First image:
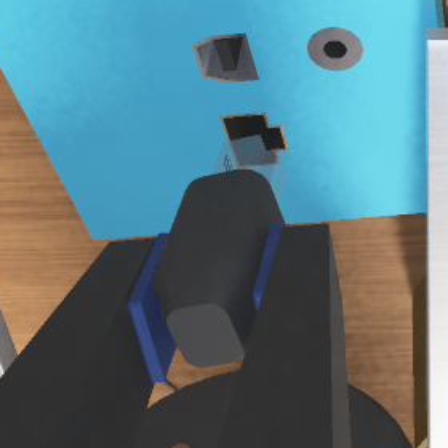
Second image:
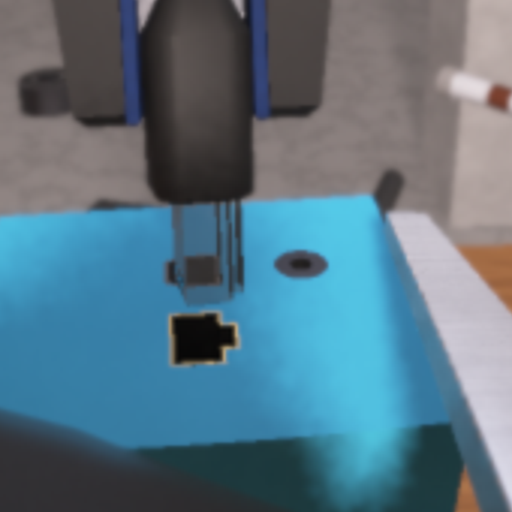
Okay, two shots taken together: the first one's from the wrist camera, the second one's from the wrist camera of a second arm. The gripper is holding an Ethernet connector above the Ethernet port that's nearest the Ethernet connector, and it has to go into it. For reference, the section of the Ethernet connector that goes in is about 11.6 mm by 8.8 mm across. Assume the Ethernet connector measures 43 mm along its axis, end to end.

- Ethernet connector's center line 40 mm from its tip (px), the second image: (192, 9)
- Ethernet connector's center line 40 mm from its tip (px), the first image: (209, 321)
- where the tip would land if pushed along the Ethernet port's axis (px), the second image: (205, 333)
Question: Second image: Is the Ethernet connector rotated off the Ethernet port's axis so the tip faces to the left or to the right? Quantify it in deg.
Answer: 0°
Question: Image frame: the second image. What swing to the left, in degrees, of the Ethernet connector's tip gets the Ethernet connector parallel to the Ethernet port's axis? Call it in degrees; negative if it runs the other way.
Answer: 0
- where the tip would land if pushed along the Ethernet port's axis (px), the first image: (257, 136)
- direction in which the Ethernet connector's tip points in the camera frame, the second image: [0.02, 0.97, 0.25]
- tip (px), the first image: (252, 166)
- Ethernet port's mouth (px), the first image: (250, 141)
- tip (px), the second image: (203, 291)
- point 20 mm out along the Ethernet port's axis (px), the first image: (237, 226)
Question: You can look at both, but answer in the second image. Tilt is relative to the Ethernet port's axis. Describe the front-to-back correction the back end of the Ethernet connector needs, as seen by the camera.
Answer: Leaning toward the camera
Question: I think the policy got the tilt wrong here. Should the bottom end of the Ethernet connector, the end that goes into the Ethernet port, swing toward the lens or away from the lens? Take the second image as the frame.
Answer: away
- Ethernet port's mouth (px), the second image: (196, 337)
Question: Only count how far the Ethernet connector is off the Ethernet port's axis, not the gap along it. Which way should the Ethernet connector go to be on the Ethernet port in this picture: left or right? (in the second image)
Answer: left
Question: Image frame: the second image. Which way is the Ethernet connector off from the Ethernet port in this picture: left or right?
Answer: right
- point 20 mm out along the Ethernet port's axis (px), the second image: (189, 219)
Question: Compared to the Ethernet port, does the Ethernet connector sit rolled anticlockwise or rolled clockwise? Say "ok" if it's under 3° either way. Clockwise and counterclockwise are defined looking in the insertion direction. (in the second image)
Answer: anticlockwise
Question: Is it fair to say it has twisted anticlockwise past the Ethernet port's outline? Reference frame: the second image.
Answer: Yes
